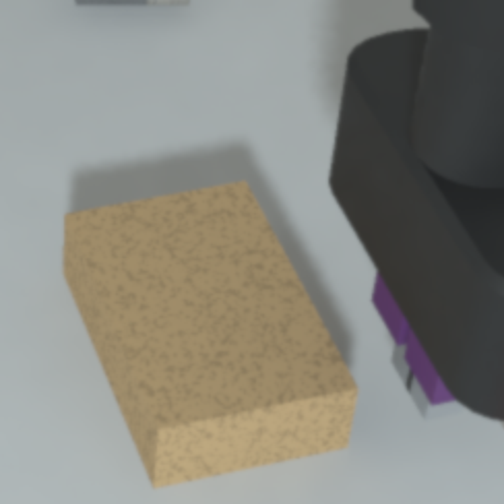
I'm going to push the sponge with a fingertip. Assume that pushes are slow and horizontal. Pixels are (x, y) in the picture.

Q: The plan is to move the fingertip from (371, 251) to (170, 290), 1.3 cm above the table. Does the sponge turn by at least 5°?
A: Yes
